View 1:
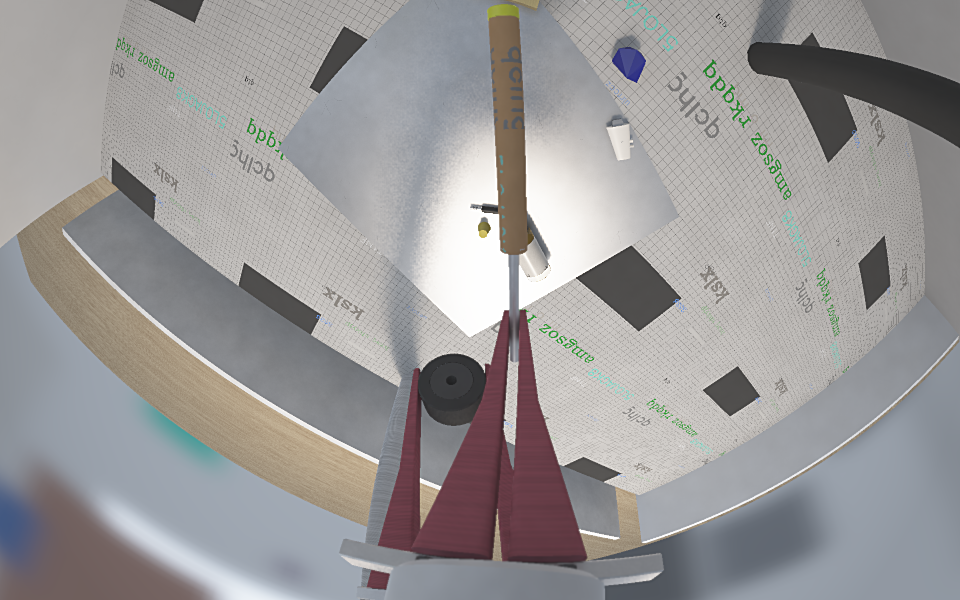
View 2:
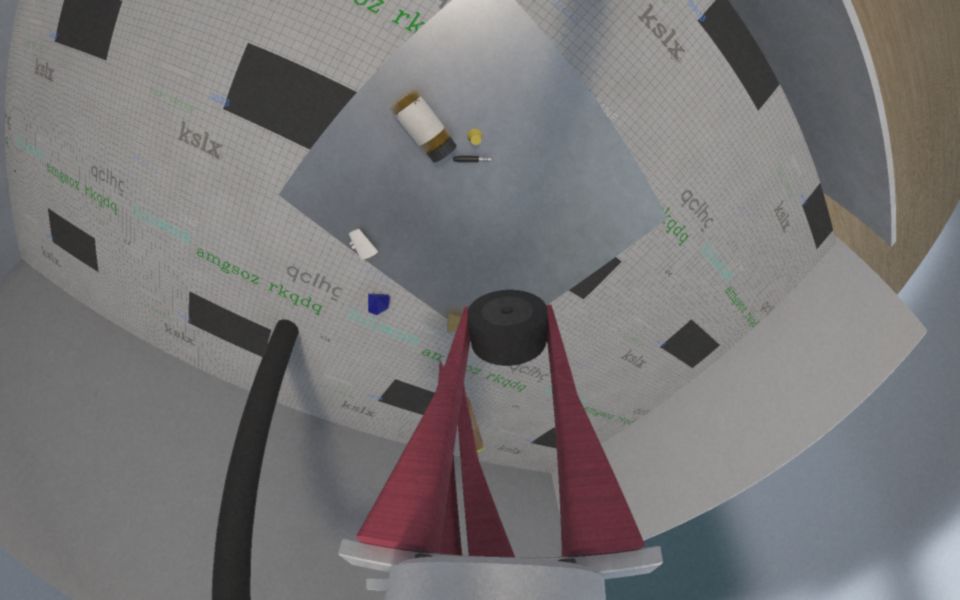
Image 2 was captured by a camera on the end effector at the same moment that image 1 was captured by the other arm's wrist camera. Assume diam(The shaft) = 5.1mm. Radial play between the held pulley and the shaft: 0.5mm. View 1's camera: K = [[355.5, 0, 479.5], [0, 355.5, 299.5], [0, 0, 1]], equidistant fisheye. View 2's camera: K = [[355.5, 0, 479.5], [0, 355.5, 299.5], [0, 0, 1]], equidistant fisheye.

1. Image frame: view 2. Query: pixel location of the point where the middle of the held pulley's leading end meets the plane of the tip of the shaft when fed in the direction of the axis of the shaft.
(509, 354)
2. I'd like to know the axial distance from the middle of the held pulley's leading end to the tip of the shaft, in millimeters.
12.7 mm
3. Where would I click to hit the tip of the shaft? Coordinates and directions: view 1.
(514, 360)
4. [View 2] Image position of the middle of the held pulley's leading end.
(508, 341)
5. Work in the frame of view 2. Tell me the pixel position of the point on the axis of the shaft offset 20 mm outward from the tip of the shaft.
(438, 339)
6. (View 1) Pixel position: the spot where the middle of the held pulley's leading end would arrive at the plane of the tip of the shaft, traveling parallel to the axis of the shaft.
(449, 362)
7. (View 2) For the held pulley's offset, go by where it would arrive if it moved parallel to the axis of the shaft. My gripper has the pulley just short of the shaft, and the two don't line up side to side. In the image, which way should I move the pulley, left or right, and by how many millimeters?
Left, 34.4 mm
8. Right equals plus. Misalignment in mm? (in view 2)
34.4 mm
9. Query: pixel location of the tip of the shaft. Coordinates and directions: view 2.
(445, 359)
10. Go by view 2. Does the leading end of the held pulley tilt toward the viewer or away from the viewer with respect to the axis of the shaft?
toward
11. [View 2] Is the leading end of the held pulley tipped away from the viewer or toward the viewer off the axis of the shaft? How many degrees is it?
toward, 18.0 deg
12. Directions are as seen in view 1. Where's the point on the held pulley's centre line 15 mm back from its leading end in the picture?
(454, 393)
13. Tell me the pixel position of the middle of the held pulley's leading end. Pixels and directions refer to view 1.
(451, 380)
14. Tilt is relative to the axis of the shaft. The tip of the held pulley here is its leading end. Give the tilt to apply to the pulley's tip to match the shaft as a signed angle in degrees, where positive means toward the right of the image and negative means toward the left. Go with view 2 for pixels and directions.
+3.3°
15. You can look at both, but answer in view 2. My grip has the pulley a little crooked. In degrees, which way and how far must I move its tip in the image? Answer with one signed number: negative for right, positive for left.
-3.3°
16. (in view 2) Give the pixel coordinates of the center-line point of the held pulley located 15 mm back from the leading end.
(507, 317)
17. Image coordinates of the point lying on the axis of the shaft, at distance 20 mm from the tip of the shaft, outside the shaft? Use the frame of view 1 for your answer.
(514, 389)
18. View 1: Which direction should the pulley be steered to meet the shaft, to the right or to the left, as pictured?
It should be steered to the right.
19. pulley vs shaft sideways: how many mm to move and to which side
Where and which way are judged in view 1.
34.6 mm, right
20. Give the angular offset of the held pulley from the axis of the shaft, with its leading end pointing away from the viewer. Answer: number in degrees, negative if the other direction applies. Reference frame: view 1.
-18.3
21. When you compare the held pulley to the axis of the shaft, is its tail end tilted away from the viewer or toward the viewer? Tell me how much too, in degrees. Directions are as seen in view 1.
away, 18.3 deg
